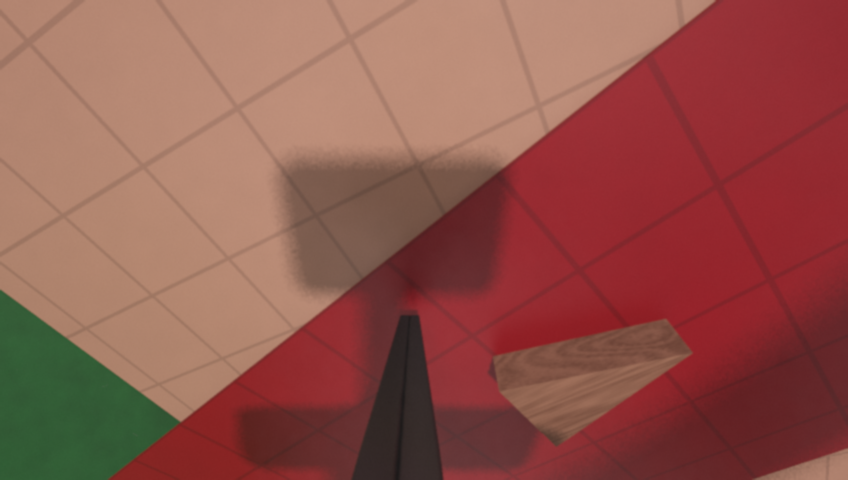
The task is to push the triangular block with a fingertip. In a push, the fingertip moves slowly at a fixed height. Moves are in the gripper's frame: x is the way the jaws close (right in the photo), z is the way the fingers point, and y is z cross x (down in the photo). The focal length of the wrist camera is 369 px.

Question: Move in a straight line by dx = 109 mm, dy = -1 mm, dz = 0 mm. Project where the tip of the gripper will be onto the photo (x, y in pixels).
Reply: [738, 323]

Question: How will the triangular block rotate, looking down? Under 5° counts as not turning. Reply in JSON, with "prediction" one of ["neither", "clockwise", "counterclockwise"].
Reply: {"prediction": "neither"}

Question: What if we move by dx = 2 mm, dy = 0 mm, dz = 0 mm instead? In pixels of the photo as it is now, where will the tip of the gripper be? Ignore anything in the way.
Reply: [416, 325]

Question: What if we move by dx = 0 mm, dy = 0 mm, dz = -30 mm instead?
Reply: [405, 402]

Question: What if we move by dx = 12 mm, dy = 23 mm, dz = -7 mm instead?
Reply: [446, 387]
